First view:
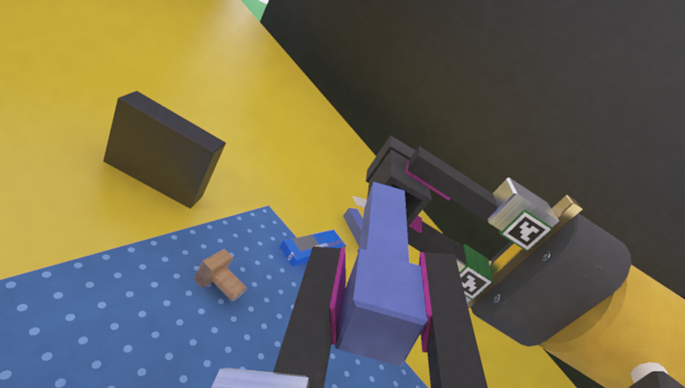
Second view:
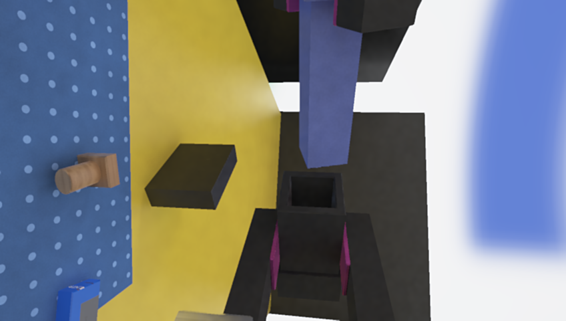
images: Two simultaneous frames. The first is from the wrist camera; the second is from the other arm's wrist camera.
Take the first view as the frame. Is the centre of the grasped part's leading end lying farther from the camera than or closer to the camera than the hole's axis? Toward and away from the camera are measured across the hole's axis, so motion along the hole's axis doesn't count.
Closer

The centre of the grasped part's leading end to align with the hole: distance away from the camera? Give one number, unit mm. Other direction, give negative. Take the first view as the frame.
8.2

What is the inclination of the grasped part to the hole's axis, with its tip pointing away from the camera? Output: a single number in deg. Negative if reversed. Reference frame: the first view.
0.0

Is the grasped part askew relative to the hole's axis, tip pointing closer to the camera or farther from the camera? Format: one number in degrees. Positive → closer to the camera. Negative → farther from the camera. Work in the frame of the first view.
0.0

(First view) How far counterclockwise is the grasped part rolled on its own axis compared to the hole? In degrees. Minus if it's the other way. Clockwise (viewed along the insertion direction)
15.0

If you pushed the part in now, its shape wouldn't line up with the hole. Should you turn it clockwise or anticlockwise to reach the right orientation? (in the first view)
Turn it clockwise.

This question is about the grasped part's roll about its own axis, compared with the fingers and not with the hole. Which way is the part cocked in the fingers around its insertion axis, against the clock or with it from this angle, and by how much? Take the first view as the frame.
With the clock, 16.0°

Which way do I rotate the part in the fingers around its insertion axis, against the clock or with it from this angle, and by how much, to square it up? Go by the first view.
Against the clock, 16.0°

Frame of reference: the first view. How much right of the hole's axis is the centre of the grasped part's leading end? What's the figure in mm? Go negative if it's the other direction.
-6.4

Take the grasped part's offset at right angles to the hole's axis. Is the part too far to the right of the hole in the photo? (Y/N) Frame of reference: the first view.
N
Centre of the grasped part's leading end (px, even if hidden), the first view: (384, 199)
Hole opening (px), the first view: (397, 205)
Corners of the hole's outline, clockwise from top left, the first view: (393, 184), (422, 201), (402, 224), (374, 209)
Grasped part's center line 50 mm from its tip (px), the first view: (381, 274)
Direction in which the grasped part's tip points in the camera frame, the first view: [0.12, -0.48, 0.87]
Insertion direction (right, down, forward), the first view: [0.12, -0.48, 0.87]
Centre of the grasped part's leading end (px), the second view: (322, 155)
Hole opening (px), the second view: (311, 190)
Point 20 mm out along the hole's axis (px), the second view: (313, 142)
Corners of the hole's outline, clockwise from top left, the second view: (291, 175), (333, 177), (335, 207), (287, 204)
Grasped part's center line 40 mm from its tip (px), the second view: (328, 41)
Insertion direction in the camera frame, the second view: [0.03, 0.82, 0.57]
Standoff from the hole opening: 8.4 mm
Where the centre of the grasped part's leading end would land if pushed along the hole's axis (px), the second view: (321, 173)
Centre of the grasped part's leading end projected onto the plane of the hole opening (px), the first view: (384, 190)

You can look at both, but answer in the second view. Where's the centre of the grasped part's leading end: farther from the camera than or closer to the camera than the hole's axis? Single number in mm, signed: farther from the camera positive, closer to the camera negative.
9.9
